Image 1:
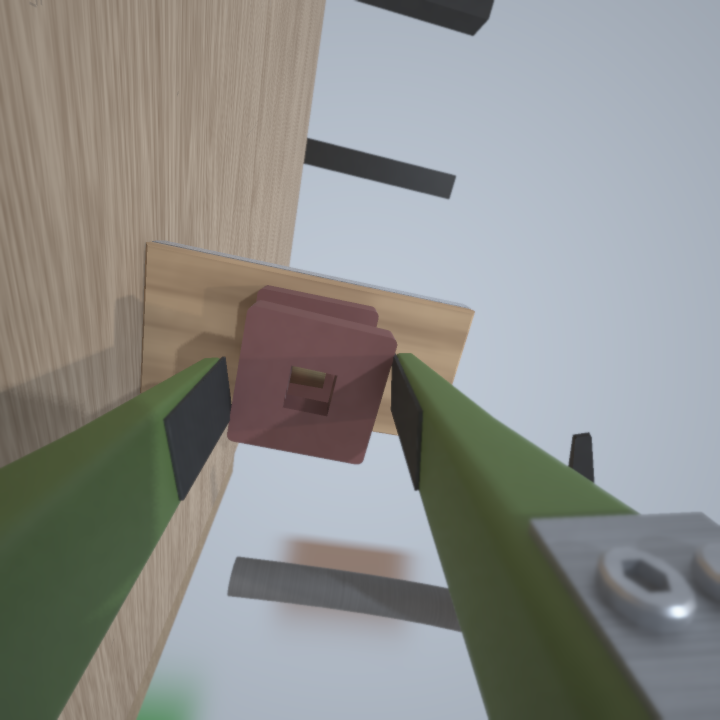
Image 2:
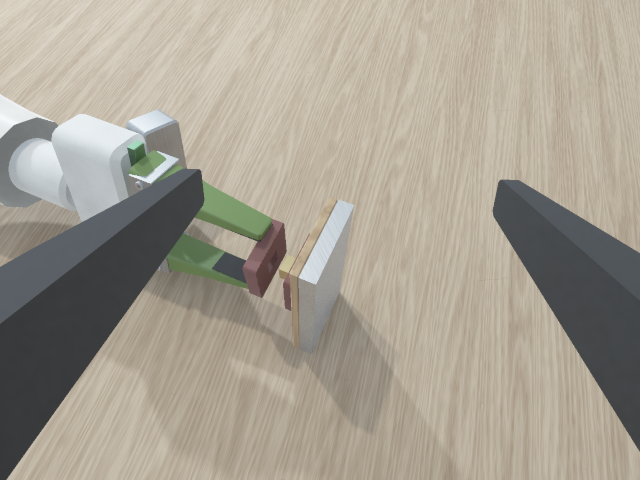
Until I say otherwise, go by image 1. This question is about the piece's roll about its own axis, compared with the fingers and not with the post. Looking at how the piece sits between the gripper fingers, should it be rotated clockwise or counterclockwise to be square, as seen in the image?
Counterclockwise
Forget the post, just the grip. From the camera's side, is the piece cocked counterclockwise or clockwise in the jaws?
clockwise
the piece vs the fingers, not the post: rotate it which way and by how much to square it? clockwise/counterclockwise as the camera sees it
counterclockwise, 15°
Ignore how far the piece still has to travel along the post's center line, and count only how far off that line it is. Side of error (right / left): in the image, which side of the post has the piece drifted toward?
Right
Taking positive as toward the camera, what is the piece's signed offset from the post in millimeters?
-0.7 mm
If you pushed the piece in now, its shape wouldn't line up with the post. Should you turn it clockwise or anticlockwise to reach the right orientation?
Turn it anticlockwise.
